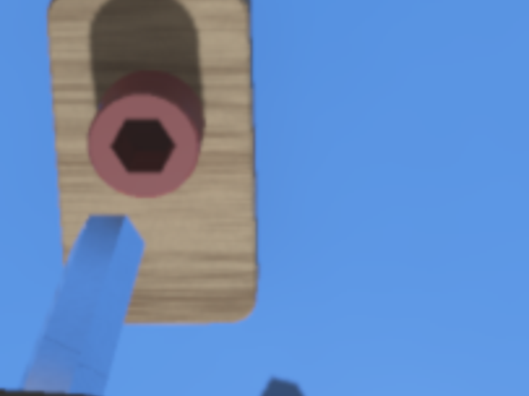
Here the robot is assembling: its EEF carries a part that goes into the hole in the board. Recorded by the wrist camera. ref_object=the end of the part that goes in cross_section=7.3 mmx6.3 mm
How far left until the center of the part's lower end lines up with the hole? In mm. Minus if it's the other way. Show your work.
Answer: Leading end at (109, 242), hole at (143, 146)
Gap along the axis ≈ 32.5 mm
Pushed straight in, it lands at (143, 144)
Its miss has a component of 0.7 px left
Scale that way ≈ 8.36 px/mm
Offset = 0.7 / 8.36 = 0.1 mm
So: -0.1
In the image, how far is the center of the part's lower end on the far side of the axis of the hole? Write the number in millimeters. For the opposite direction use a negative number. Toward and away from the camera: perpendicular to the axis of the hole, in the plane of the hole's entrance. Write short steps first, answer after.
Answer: Leading end at (109, 242), hole at (143, 146)
Gap along the axis ≈ 32.5 mm
Pushed straight in, it lands at (143, 144)
Its miss has a component of 1.7 px toward the camera
Scale that way ≈ 7.86 px/mm
Offset = 1.7 / 7.86 = 0.2 mm
So: -0.2
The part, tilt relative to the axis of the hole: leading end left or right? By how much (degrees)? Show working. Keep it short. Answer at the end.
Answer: Leading end at (109, 242)
30 mm back along its center line: (66, 372)
If it were straight, that would be at (66, 370)
The difference has a component of 0.9 px right
At about 11.84 px/mm, that's 0.9 / 11.84 = 0.1 mm
Its tail end leans asin(0.1 / 30) = 0° that way
So: 0°
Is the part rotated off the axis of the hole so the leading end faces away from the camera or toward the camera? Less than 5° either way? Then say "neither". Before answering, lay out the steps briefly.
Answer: Leading end at (109, 242)
30 mm back along its center line: (66, 372)
If it were straight, that would be at (66, 370)
The difference has a component of 2.2 px away from the camera
At about 10.63 px/mm, that's 2.2 / 10.63 = 0.2 mm
Its tail end leans asin(0.2 / 30) = 0° that way
So: neither
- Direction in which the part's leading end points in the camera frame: [0.00, -0.32, 0.95]
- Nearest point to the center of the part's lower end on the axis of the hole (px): (110, 244)
